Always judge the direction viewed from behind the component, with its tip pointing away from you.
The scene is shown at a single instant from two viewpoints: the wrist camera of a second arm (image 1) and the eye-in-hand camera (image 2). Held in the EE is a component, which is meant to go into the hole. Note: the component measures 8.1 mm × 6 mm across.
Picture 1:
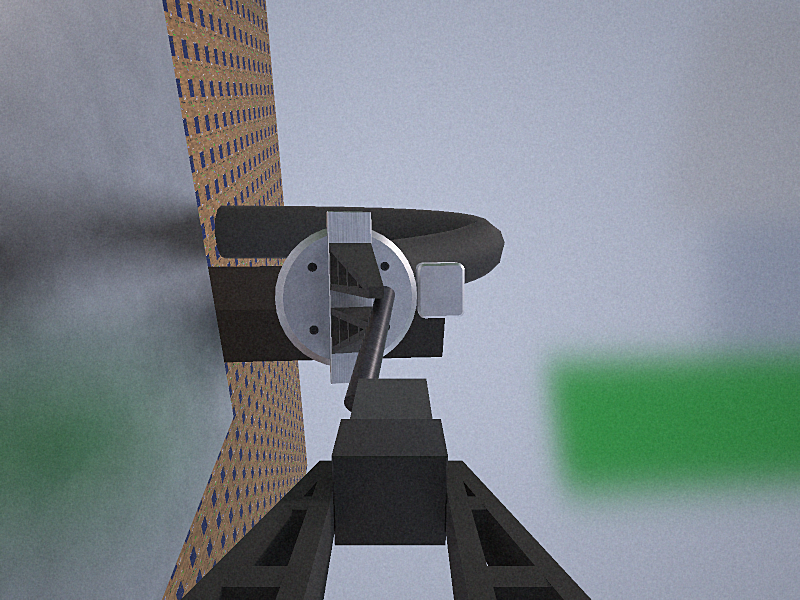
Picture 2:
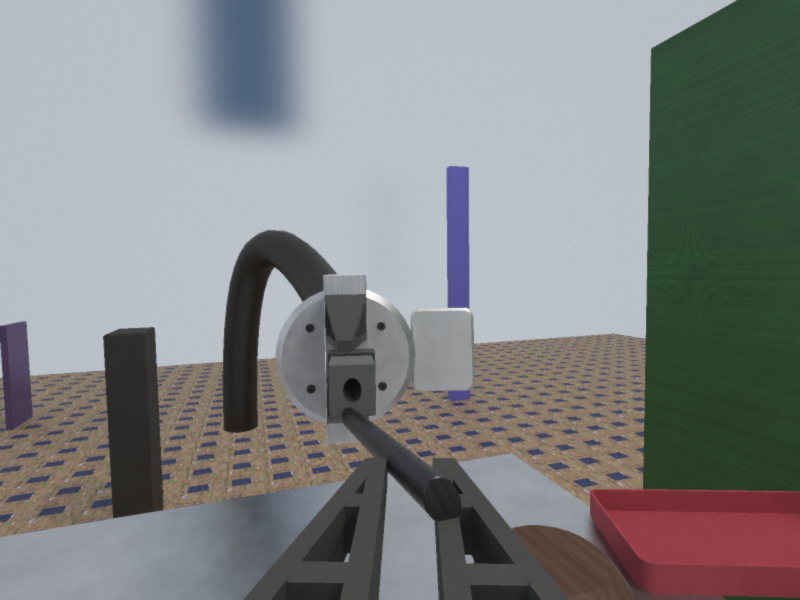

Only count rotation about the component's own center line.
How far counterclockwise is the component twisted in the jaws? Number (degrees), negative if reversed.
28
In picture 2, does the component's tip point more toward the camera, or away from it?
Away
